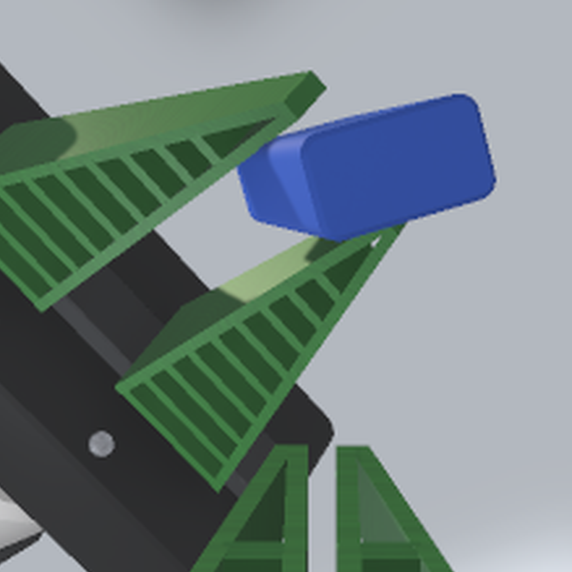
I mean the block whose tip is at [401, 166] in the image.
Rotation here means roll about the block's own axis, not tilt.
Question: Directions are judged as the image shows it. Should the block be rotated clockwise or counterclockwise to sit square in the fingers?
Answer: counterclockwise
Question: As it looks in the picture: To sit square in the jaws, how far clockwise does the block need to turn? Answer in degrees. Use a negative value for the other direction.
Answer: -26.4
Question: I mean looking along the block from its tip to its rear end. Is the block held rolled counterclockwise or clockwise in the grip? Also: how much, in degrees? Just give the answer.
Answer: clockwise, 26.4°
